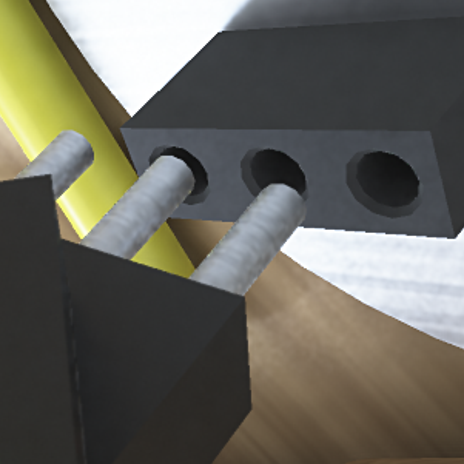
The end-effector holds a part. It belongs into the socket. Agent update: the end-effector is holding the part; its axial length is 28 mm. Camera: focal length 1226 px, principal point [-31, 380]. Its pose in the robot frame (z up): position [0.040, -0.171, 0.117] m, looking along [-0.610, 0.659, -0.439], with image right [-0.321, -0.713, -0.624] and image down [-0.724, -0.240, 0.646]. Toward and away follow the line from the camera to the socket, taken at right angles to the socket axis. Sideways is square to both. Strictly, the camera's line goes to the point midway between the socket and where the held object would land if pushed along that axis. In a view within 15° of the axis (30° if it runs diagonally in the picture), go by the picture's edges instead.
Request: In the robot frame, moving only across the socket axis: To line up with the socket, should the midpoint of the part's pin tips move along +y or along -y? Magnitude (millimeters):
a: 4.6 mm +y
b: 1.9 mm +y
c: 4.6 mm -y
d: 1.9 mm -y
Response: c
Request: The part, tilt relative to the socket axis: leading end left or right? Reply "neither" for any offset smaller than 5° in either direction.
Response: neither
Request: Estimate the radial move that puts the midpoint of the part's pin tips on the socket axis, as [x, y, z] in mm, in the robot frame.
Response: [-2.5, -4.6, 0.0]
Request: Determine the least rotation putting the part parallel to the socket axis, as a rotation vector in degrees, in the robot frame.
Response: [-2, 0, 0]
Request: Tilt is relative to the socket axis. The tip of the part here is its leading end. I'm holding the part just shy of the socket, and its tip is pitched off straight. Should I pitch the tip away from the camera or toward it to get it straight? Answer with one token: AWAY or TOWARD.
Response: TOWARD
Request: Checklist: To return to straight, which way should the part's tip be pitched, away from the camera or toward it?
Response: The tip should be pitched 2° toward the camera.
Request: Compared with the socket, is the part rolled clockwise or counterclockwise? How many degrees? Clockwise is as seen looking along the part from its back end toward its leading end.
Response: Clockwise, 15°
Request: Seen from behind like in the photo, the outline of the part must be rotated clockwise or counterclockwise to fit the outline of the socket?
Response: counterclockwise
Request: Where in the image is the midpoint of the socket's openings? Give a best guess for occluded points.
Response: [274, 179]
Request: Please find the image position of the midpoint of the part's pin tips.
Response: [174, 175]
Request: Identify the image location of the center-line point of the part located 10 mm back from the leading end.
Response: [91, 265]
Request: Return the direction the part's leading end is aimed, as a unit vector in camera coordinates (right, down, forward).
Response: [0.60, -0.65, 0.47]
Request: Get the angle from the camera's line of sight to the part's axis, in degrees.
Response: 49°
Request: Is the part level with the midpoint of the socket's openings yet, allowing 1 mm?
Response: No
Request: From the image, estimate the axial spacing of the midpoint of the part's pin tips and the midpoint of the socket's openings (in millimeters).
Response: 4.2 mm
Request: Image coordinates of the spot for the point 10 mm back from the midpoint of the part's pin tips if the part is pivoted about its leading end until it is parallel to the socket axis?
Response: [87, 265]
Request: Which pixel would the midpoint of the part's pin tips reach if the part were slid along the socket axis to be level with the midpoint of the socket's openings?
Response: [208, 139]
